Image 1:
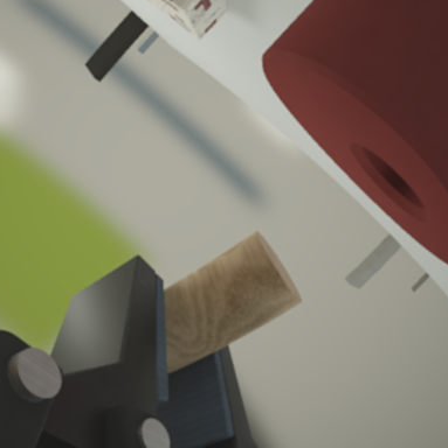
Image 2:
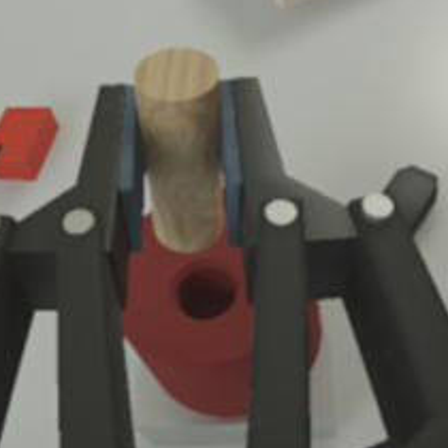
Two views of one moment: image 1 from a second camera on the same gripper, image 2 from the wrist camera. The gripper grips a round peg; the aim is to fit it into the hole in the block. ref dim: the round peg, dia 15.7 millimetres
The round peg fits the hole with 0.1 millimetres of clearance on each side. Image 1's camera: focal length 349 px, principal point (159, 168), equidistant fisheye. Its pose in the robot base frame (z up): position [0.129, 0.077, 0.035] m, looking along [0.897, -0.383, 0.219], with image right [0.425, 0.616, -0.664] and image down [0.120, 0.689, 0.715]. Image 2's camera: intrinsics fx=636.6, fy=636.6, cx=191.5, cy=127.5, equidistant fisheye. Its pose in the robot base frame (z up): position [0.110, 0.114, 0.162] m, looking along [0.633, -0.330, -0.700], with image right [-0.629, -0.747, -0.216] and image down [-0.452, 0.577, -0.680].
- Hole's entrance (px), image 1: (388, 183)
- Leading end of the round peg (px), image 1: (279, 266)
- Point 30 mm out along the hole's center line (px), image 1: (264, 304)
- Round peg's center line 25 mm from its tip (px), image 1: (169, 331)
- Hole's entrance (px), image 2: (204, 290)
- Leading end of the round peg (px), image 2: (188, 224)
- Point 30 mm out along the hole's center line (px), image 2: (177, 224)
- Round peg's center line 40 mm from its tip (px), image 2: (177, 90)
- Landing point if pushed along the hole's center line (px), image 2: (208, 276)
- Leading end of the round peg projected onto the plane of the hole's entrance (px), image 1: (373, 171)

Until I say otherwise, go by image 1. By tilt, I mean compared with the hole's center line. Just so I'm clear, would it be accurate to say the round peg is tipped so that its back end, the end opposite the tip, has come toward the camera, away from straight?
Yes

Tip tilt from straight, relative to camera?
4.9° away from the camera.

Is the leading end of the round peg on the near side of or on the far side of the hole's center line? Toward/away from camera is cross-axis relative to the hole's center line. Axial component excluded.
Far side

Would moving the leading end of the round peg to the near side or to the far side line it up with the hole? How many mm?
Near side, 2.0 mm

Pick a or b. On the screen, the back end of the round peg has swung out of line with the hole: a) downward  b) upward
b

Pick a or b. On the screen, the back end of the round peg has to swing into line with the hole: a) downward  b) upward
a

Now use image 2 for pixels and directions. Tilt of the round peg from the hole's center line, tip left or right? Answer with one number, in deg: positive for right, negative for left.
-10.3
